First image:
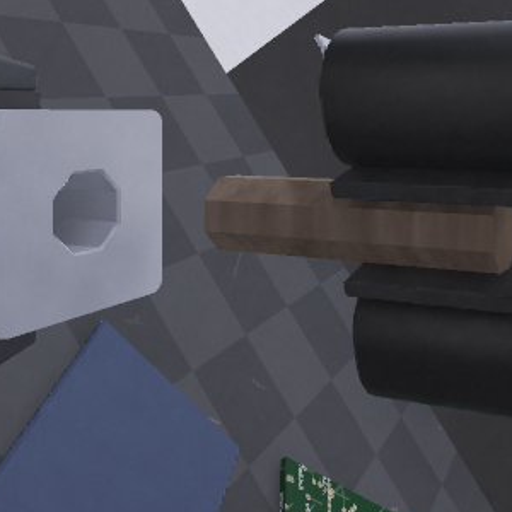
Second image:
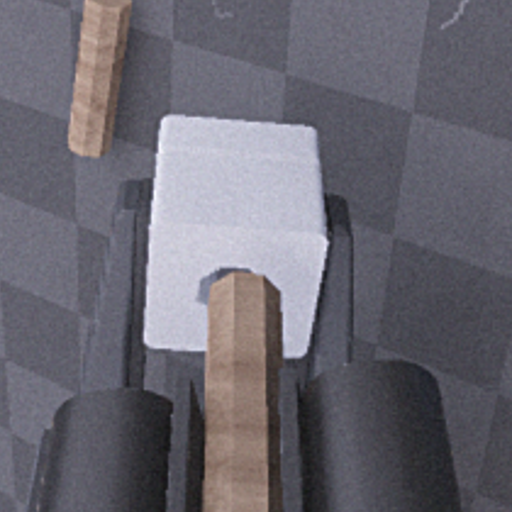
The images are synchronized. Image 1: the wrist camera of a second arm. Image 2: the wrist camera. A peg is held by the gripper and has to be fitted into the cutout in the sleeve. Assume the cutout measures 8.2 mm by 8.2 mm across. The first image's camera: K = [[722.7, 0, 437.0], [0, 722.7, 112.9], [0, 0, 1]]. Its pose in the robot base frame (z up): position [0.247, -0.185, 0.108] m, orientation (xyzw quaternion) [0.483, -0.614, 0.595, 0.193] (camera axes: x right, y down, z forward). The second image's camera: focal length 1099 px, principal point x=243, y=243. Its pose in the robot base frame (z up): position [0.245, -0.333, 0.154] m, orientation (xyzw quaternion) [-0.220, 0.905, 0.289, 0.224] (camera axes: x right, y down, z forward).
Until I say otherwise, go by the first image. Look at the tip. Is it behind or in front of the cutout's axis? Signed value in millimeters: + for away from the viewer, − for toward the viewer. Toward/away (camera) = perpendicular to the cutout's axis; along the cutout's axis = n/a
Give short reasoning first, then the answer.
The first image: tip at x=228, y=211, cutout at x=88, y=211
The second image: tip at x=244, y=299, cutout at x=232, y=293
Let g be the gap along the axis, d the offset away from the first image's camera, and s the offset downward in the first image
s ≈ -0.9 mm
In the first image it looks 13.9 mm out along the axis: 0.68 g + 0.73 d + 0.01 s = 13.9
In the second image it looks 0.6 mm out along the axis: 0.68 g - 0.71 d + 0.18 s = 0.6
Solving: g = 10.7 mm, d = 9.1 mm
Final answer: +9.1
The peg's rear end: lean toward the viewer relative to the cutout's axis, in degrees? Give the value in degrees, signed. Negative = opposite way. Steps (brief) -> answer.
If it were straight, the peg would be seen about 53° from end-on
It's seen about 53° from end-on
Its rear end leans 53 - 53 = 0°
Final answer: 0
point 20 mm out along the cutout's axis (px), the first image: x=248, y=222
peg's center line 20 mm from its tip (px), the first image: x=392, y=221
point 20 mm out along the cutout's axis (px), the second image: x=230, y=416
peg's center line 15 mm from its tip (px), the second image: x=244, y=400
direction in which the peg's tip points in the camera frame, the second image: [0.00, -0.64, 0.76]
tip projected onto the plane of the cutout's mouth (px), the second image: x=244, y=238
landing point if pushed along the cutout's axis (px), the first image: x=152, y=207
